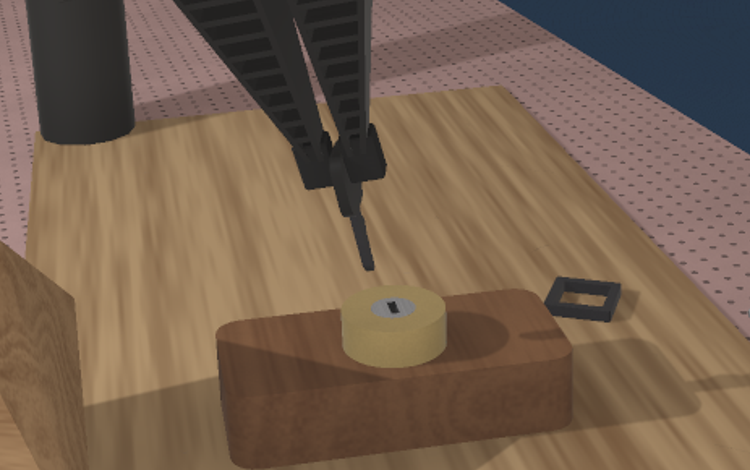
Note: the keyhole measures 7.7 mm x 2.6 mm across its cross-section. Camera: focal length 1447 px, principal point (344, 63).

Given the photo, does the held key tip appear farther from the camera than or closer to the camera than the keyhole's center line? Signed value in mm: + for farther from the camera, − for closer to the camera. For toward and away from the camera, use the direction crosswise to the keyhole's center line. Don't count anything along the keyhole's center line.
-5.8
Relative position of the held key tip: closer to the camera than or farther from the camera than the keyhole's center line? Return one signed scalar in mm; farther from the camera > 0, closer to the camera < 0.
-5.8
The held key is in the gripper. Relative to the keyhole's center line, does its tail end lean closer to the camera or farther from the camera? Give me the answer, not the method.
Closer
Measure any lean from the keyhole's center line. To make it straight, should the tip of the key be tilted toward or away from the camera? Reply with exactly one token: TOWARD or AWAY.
TOWARD
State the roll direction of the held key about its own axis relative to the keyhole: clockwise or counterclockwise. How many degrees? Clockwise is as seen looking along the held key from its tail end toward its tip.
Unclear from this view: probably between 46.0° clockwise and 16.0° clockwise. A closer look or another angle would help.
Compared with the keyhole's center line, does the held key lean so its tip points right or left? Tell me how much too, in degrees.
11.2° right
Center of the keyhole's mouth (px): (393, 307)
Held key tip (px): (370, 269)
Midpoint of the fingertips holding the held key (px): (346, 177)
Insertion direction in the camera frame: [0.05, 0.96, 0.29]
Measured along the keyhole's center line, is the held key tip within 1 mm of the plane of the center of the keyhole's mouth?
No
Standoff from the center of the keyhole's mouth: 15.4 mm
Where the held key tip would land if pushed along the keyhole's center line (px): (372, 317)
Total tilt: 11.7°
